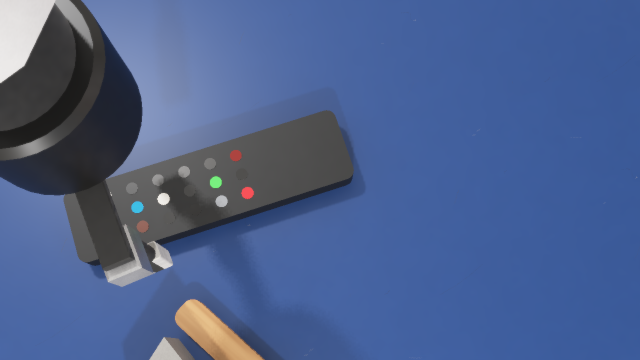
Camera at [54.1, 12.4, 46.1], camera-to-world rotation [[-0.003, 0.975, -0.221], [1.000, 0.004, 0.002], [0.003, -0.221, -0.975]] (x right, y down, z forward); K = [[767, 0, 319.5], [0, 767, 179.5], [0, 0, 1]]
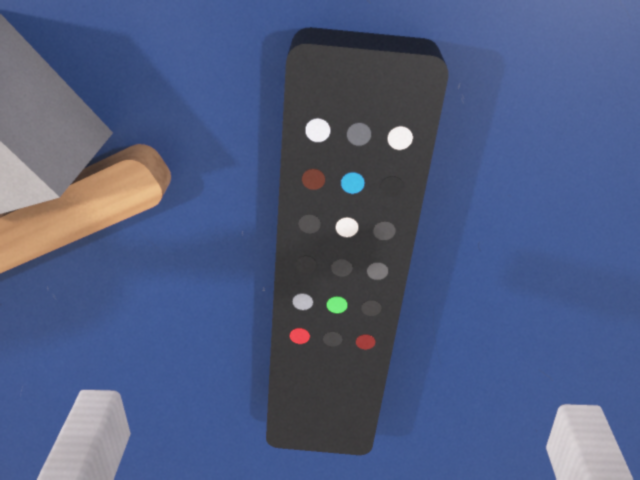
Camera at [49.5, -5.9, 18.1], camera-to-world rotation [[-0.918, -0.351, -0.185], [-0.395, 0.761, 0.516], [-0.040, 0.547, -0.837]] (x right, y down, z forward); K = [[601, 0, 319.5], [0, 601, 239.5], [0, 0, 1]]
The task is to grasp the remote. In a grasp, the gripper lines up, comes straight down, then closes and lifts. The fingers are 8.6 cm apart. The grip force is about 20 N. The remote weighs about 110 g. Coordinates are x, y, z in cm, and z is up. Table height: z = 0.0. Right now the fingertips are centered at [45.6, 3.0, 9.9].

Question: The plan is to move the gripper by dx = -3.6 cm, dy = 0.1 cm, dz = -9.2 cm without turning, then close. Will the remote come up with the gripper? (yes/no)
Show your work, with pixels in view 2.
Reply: Open fingertips: [309, 234] and [562, 239]
Their height above the table: 0.7 cm
Way in: a finger hits the remote at [285, 234].
Answer: no

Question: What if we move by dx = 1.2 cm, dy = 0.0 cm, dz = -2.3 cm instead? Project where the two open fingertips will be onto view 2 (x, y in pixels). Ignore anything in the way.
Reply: [108, 319] and [480, 329]

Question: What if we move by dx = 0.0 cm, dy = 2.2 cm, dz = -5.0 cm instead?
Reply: [161, 325] and [457, 333]

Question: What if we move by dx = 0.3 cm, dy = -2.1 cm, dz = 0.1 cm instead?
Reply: [134, 341] and [608, 354]

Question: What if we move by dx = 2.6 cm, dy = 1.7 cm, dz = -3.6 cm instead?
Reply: [55, 313] and [385, 322]

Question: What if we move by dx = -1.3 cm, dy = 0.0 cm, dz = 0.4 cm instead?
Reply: [184, 447] and [614, 461]

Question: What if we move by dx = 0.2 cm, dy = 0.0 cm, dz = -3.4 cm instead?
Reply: [160, 304] and [506, 313]

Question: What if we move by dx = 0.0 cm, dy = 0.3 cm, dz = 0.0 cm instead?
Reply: [123, 421] and [543, 434]
